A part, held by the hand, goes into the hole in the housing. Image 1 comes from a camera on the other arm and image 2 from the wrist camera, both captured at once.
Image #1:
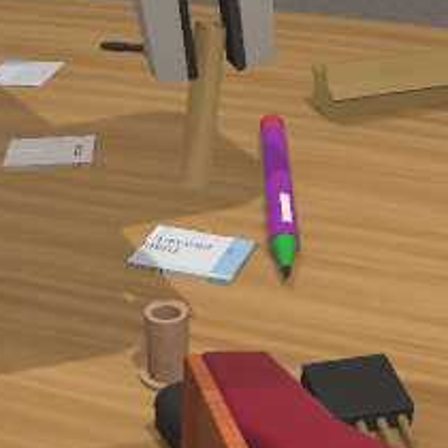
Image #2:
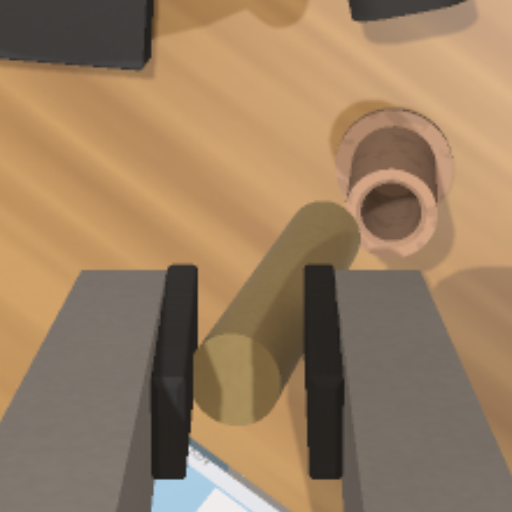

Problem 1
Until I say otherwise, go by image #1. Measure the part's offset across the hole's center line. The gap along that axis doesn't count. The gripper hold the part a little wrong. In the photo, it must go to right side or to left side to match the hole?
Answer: Left side
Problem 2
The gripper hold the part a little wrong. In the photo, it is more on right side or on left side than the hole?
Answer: Right side
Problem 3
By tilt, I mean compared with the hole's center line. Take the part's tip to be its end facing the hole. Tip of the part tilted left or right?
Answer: Left
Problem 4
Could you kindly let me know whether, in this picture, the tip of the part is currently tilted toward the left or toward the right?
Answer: The tip is tilted toward the left.
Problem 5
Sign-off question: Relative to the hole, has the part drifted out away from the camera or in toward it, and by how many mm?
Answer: In toward the camera, 9.2 mm
